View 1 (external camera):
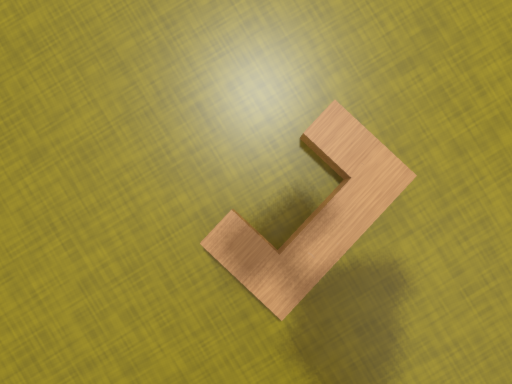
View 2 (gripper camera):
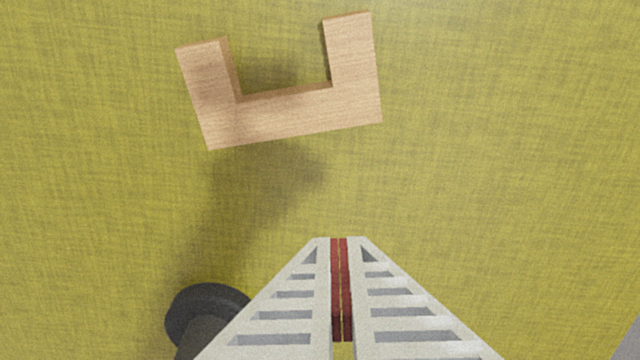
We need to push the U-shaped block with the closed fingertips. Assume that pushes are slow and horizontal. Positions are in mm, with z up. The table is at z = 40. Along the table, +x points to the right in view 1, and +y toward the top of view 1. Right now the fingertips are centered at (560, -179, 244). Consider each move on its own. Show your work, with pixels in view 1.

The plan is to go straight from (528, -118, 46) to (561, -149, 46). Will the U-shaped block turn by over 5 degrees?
Center of mass: (313, 215)
Path: (293, 84) to (342, 130)
Looking along the push, its line passes 57 mm left of the center of mass.
Pushing on the left turns it clockwise.
Answer: Yes.

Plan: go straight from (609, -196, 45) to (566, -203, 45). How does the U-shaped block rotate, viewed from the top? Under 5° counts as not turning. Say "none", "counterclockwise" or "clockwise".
Center of mass: (313, 215)
Path: (412, 198) to (349, 207)
Looking along the push, its line passes 1 mm right of the center of mass.
The fingertip meets that side 52° from head-on, so it slides along it, and the force ends up right of the center of mass.
That turns it counterclockwise.
Answer: counterclockwise
